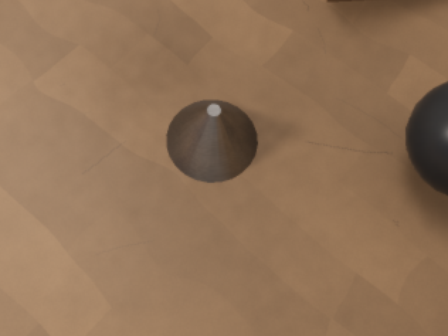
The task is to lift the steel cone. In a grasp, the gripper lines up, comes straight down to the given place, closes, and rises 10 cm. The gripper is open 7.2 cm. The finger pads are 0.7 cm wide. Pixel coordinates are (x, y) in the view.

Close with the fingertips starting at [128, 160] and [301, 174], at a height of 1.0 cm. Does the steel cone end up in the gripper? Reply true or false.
false
